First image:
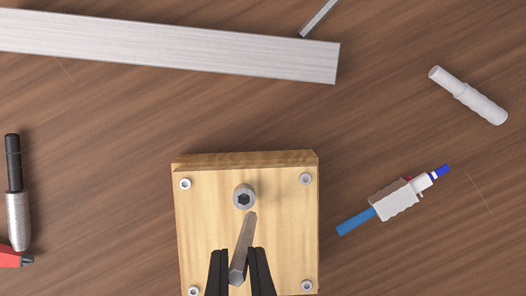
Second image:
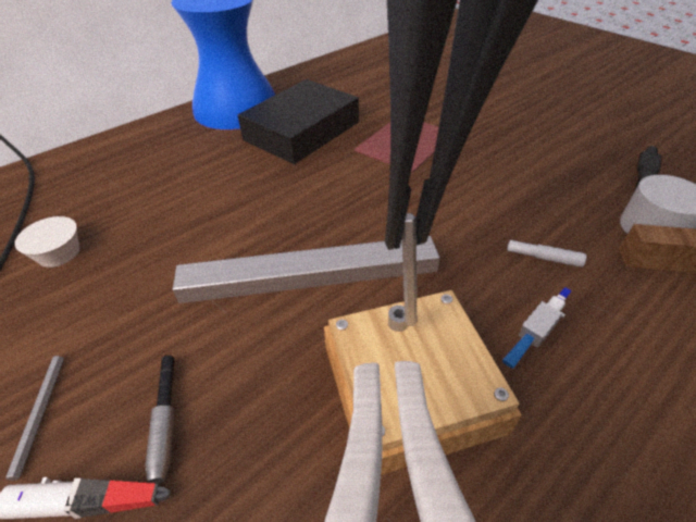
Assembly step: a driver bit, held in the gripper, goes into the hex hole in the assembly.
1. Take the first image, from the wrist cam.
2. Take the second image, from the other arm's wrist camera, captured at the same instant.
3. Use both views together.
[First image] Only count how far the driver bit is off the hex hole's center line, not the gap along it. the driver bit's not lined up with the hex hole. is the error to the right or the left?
to the right
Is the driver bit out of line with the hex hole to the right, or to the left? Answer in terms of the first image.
right
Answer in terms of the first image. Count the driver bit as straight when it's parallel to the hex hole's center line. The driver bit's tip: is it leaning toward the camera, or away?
away
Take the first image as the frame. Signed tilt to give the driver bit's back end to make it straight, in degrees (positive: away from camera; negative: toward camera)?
+5°
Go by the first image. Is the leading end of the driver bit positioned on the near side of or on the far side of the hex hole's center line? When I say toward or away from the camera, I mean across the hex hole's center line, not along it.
Far side
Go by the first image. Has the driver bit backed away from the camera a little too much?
Yes
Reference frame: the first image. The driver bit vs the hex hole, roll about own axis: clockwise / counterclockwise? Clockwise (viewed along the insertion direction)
Counterclockwise
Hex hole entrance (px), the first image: (243, 199)
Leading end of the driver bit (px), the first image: (251, 216)
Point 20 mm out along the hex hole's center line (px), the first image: (243, 216)
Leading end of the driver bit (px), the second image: (411, 322)
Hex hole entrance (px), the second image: (399, 313)
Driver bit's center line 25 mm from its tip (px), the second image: (410, 284)
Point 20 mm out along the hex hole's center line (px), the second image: (402, 286)
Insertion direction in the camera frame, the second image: [0.02, 0.70, 0.72]
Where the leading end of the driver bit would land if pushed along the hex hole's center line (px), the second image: (411, 324)
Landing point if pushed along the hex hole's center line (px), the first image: (251, 215)
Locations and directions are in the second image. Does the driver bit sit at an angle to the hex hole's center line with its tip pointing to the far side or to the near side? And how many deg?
Near side, 3°
